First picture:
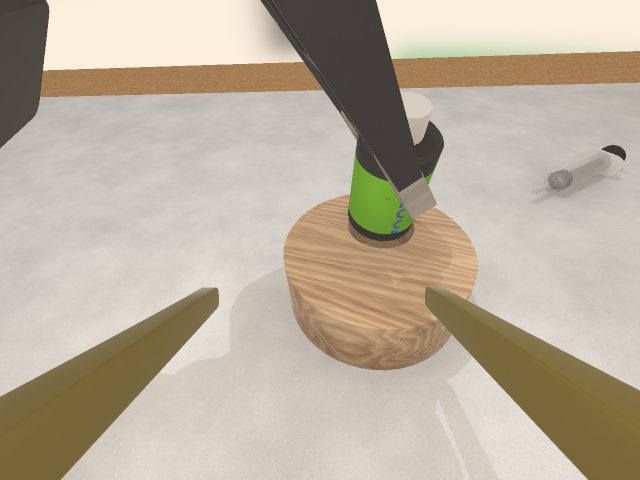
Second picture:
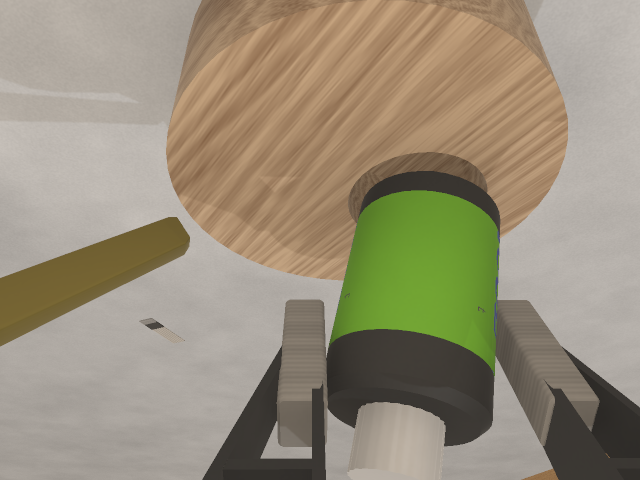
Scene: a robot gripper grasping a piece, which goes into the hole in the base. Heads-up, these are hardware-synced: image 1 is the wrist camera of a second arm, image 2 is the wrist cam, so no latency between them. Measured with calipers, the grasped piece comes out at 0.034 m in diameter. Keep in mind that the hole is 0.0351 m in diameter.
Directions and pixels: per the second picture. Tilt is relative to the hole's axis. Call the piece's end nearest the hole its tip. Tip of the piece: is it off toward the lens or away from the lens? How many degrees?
Away from the lens, 3°
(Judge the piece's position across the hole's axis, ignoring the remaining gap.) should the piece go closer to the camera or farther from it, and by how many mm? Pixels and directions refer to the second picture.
closer to the camera, 0.8 mm
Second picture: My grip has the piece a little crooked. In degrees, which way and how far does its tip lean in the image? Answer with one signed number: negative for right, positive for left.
-12°
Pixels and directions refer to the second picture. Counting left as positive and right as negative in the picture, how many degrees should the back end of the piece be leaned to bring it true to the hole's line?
-12°
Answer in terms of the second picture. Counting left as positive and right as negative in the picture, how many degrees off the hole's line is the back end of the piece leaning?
12°
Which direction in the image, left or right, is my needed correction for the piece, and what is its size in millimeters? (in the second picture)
Left, 2.6 mm
